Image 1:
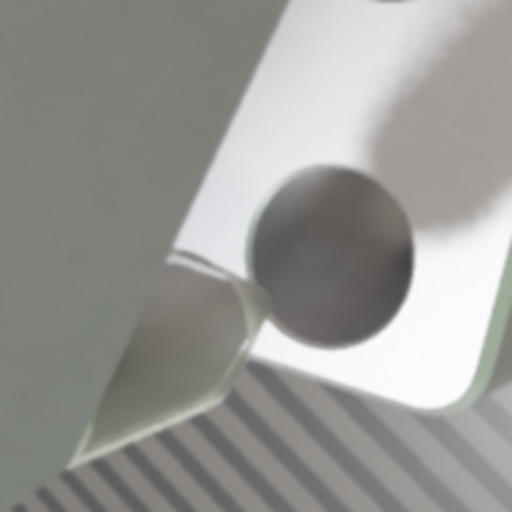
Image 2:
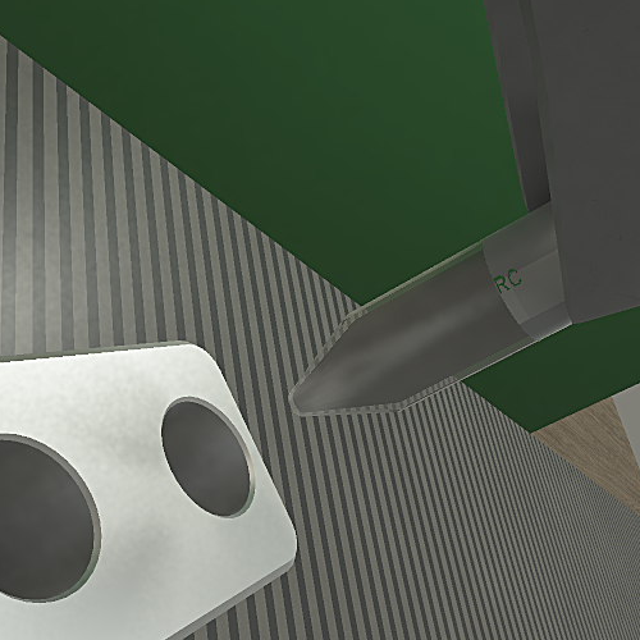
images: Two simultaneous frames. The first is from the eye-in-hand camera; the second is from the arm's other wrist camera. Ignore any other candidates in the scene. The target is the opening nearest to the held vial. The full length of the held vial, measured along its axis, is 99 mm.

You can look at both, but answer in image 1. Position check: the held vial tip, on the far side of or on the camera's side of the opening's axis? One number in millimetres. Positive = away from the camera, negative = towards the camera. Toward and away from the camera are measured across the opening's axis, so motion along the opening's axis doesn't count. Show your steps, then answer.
Image 1: tip at (253, 304), opening at (326, 259)
Image 2: tip at (296, 404), opening at (211, 456)
Let g be the gap along the axis, d the offset away from image 1's camera, and s the offset downward in image 1
s ≈ 2.2 mm
In image 1 it looks 10.2 mm out along the axis: 0.51 g + 0.86 d - 0.01 s = 10.2
In image 2 it looks 18.3 mm out along the axis: 0.83 g + 0.26 d + 0.49 s = 18.3
Solving: g = 20.9 mm, d = -0.5 mm
Answer: -0.5
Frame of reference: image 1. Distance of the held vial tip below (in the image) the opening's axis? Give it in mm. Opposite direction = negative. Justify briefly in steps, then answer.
Tip at (253, 304), opening at (326, 259)
Gap along the axis ≈ 20.9 mm
Pushed straight in, it lands at (334, 272)
Its miss has a component of 15.6 px down in the image
Scale that way ≈ 7.14 px/mm
Offset = 15.6 / 7.14 = 2.2 mm
Answer: 2.2
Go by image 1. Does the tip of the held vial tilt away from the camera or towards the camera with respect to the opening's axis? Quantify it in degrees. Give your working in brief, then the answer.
Tip at (253, 304)
20 mm back along its center line: (167, 335)
If it were straight, that would be at (164, 339)
The difference has a component of 4.0 px towards the camera
At about 6.7 px/mm, that's 4.0 / 6.7 = 0.6 mm
Its back end leans asin(0.6 / 20) = 2° that way, so its tip points away from the camera
Answer: Away, 2 deg
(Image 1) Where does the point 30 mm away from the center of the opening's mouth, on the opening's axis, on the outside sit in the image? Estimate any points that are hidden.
(204, 305)
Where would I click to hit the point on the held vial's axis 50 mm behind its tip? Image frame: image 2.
(517, 286)
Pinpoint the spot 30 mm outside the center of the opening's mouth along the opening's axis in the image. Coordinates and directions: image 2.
(335, 393)
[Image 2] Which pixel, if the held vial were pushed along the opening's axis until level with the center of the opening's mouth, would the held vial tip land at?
(211, 447)
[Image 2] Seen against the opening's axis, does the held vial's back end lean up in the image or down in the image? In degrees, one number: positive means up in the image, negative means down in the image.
1
